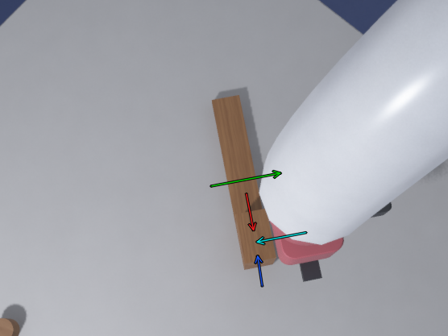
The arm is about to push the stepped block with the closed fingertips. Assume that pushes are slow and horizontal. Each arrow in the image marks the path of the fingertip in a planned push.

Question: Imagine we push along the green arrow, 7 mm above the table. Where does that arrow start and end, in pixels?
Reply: From [211, 186] to [280, 173]

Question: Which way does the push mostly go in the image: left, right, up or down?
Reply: right

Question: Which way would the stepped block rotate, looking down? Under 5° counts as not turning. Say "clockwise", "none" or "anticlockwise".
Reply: clockwise
